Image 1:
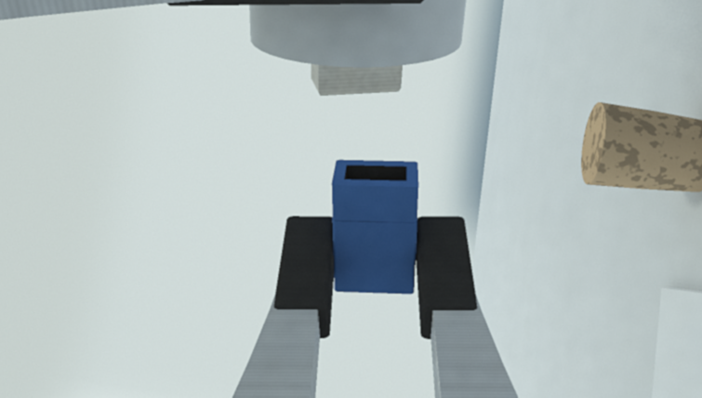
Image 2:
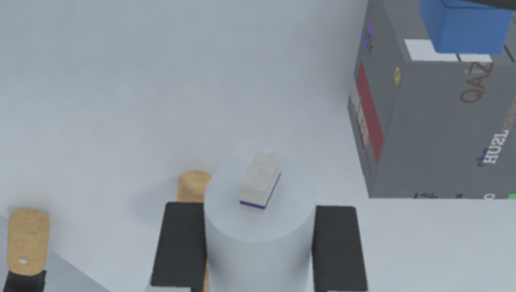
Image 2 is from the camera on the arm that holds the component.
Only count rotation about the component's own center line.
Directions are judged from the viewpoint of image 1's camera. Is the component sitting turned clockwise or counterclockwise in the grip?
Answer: counterclockwise
